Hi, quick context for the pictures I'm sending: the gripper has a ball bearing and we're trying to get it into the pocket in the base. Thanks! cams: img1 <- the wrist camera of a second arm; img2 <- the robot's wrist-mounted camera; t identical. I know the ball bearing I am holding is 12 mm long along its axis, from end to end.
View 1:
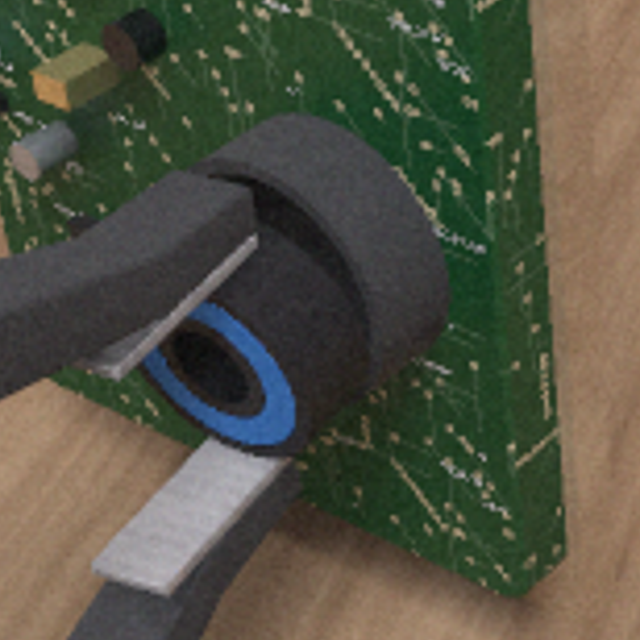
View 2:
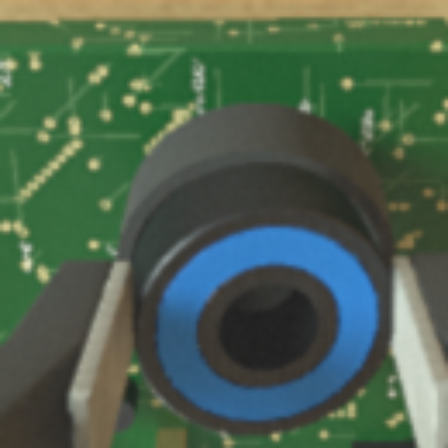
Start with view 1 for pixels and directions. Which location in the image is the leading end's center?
x=270, y=307

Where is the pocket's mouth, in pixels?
x=273, y=287

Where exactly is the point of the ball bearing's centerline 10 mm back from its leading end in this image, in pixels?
x=219, y=358

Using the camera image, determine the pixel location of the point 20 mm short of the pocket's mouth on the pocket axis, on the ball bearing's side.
x=156, y=368

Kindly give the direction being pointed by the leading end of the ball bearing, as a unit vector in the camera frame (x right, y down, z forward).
[0.48, -0.65, 0.59]

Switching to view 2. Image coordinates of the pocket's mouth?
x=257, y=274

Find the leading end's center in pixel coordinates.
x=254, y=272

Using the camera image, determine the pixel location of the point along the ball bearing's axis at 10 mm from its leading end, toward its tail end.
x=266, y=319

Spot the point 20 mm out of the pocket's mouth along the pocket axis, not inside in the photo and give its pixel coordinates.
x=257, y=385

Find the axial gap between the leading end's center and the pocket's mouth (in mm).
3.7 mm

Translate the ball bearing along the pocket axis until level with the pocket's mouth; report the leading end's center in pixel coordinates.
x=254, y=254

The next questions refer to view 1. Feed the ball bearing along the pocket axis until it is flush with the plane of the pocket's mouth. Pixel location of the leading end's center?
x=291, y=292

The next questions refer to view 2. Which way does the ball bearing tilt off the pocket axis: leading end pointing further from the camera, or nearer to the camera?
Further

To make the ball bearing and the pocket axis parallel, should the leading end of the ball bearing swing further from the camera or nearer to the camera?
Nearer

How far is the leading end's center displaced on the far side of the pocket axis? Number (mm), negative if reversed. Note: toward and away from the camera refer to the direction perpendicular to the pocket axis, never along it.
-3.0

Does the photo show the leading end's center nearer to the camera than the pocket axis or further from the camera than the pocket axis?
Nearer

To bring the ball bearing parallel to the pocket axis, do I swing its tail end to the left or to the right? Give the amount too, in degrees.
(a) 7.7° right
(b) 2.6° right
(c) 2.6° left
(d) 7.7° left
d

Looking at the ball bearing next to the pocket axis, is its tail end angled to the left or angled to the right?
Right

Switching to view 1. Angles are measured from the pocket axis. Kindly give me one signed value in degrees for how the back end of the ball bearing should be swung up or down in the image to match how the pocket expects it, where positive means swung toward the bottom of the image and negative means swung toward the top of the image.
-8.5°

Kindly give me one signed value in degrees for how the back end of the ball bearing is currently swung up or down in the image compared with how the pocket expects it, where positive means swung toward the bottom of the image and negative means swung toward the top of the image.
+8.5°
